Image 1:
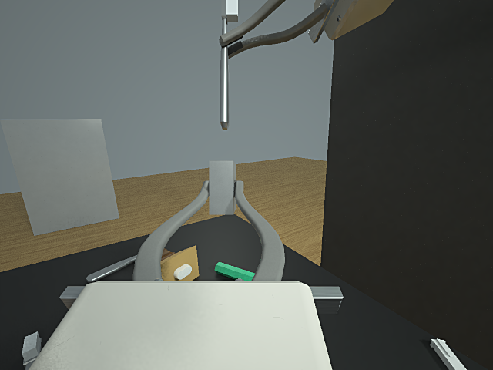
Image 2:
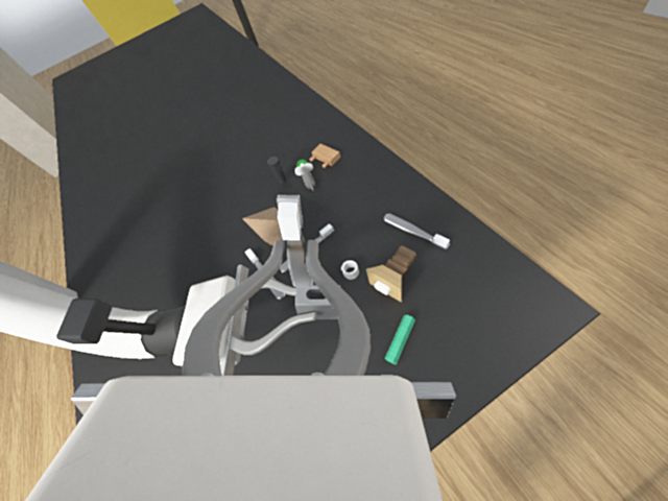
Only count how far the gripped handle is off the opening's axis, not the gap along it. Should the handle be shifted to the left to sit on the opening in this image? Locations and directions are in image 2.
No
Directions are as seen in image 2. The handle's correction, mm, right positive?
11 mm
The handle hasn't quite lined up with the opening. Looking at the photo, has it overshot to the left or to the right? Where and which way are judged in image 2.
It has overshot to the left.
